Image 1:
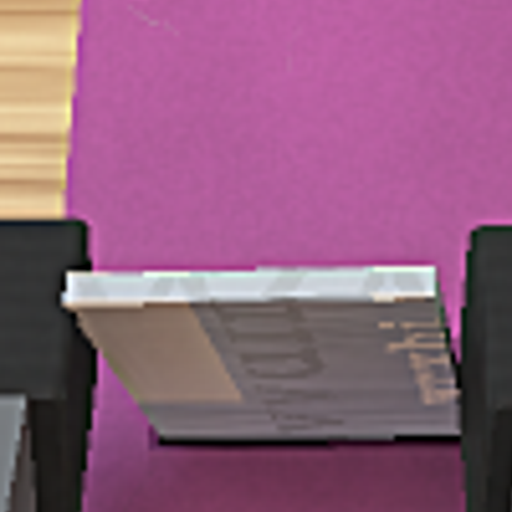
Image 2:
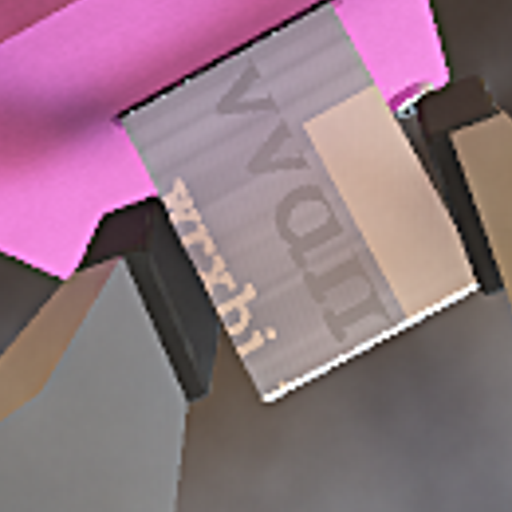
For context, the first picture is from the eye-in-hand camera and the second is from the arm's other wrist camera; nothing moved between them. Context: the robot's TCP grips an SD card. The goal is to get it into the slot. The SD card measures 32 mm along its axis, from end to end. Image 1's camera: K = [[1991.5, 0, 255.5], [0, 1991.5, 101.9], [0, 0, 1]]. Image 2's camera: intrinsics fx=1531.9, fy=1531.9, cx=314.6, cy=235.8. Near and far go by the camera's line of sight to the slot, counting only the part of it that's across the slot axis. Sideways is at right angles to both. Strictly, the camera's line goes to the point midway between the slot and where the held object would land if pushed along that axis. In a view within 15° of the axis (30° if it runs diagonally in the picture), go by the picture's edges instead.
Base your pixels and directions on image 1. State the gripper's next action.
It's lined up and straight, so guide it straight in.
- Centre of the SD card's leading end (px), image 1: (313, 424)
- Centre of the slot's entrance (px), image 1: (311, 424)
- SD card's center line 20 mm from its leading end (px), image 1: (275, 343)
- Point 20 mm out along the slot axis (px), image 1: (273, 343)
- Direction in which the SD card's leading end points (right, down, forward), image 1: [0.16, 0.42, 0.89]
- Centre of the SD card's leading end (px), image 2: (226, 62)
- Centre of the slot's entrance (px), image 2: (227, 60)
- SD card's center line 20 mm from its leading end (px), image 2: (317, 234)
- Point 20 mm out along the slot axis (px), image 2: (318, 231)
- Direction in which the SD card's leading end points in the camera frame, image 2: [-0.46, -0.86, 0.23]
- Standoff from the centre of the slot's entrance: 0.2 mm
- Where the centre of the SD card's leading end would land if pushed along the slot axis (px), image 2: (225, 61)
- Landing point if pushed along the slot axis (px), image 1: (314, 425)

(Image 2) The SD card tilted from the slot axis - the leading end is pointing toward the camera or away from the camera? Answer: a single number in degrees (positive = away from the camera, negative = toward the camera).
0
